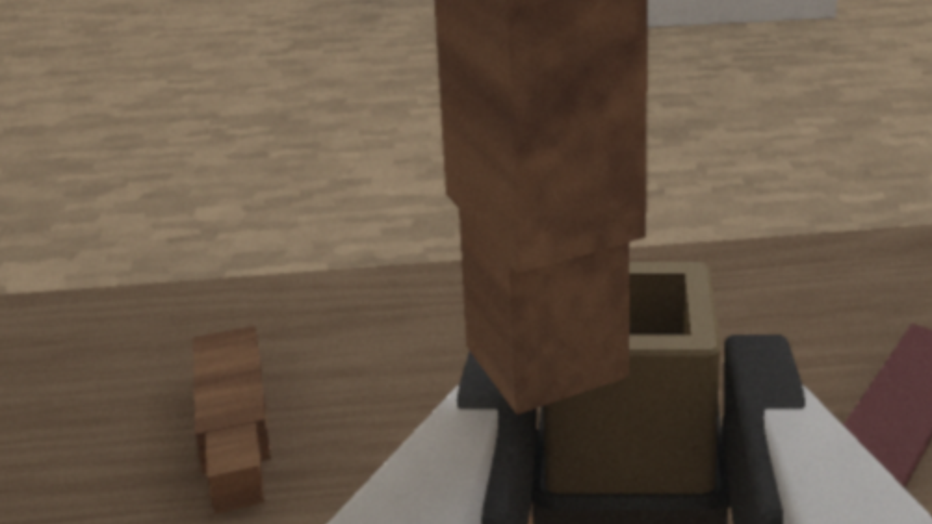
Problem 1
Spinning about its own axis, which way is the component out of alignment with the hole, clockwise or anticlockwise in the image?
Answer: It's out anticlockwise.
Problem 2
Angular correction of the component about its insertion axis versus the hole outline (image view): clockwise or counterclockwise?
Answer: clockwise
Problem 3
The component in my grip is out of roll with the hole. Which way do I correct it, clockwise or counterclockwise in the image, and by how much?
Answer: Clockwise, by 29°.
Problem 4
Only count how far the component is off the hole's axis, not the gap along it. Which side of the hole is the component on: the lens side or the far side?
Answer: the lens side
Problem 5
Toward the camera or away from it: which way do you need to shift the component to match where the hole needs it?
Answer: Away
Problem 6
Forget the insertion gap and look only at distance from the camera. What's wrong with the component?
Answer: Too close to the camera.
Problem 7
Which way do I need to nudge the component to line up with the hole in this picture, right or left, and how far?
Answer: Right, 8.6 mm
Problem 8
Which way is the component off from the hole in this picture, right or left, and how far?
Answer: Left, 8.6 mm
